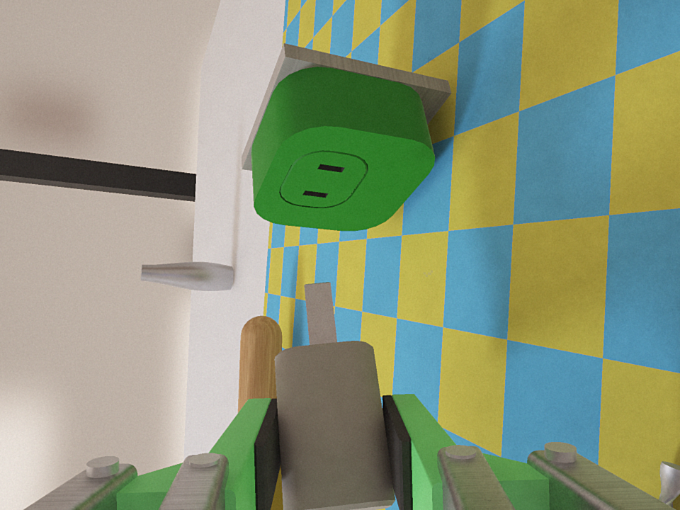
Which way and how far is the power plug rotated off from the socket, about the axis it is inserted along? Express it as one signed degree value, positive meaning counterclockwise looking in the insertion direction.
+21°

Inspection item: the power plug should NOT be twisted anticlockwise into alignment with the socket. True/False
True

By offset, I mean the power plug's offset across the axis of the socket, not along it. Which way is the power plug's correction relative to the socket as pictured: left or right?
Right

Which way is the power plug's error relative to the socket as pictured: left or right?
Left

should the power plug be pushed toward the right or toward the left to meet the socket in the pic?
toward the right
